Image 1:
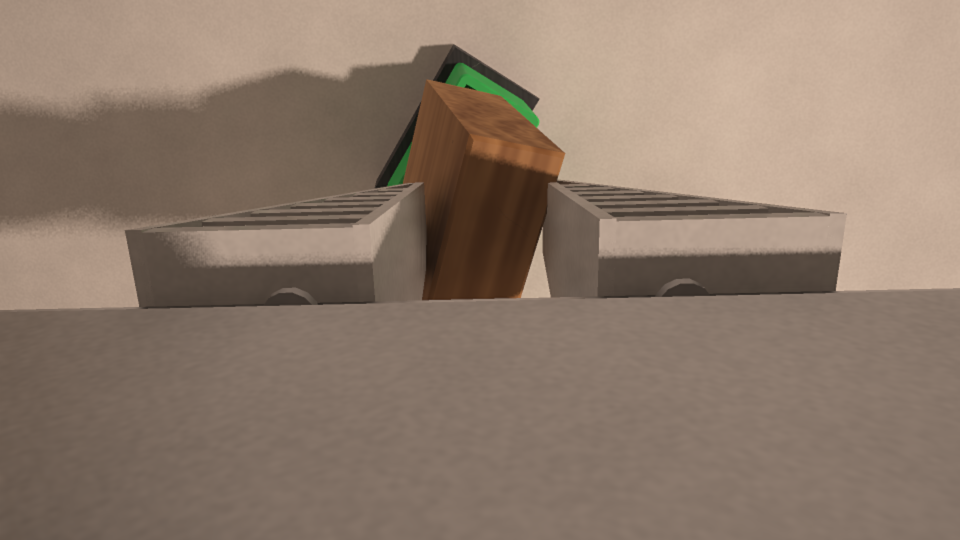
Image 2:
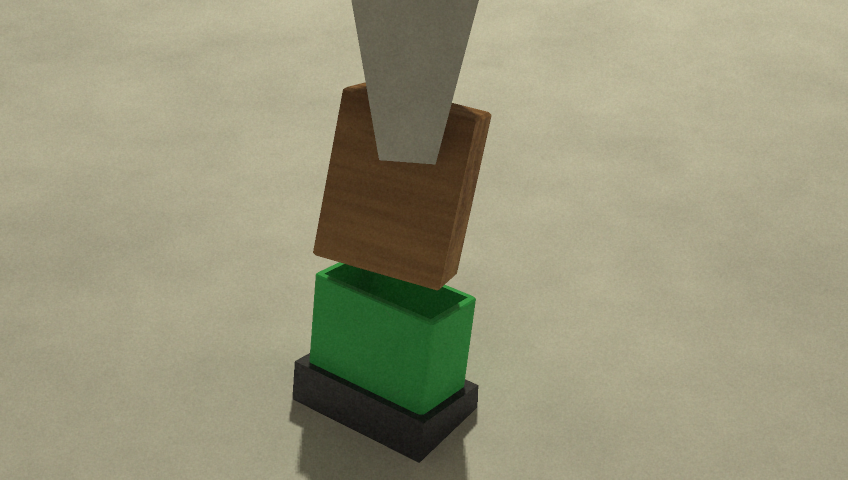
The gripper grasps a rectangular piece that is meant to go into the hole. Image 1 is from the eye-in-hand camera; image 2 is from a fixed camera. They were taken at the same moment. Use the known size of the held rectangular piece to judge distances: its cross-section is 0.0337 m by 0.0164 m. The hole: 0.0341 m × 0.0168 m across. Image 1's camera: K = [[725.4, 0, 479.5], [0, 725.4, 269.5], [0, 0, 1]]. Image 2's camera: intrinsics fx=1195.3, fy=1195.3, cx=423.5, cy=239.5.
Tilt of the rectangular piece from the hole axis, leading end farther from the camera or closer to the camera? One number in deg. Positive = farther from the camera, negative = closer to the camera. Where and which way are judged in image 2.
-8.8
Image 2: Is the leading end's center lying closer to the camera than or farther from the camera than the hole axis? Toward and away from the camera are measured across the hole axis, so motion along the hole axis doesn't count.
closer
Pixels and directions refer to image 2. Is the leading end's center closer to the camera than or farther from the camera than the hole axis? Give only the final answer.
closer
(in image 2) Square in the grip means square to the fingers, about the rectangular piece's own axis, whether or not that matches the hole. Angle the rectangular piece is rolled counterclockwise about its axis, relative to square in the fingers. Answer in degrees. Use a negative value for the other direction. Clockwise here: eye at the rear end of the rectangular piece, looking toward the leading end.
-16.3
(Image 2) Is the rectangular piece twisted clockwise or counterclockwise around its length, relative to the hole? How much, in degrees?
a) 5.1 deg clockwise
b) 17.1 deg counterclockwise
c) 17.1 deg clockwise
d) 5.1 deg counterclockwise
b
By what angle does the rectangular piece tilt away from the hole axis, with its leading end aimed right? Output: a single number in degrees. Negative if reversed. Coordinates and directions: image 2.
-5.4
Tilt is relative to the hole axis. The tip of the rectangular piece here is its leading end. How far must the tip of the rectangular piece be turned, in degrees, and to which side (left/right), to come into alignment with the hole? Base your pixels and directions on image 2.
5.4 degrees, right
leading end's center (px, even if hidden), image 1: [444, 163]
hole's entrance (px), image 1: [459, 168]
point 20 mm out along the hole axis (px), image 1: [464, 191]
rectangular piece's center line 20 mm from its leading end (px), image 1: [463, 194]
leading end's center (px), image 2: [385, 265]
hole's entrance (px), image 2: [395, 285]
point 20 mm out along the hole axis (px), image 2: [402, 214]
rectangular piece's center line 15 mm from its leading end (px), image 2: [396, 209]
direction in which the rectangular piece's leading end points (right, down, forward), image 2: [-0.20, 0.94, 0.27]
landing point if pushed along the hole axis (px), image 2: [382, 290]
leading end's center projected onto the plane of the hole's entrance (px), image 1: [444, 156]
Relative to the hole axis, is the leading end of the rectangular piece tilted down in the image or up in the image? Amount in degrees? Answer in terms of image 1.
5.0 deg up
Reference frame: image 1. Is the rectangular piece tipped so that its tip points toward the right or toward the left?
Its tip points toward the left.
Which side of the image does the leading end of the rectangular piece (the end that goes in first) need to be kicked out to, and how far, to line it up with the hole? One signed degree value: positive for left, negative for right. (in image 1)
-9.0°
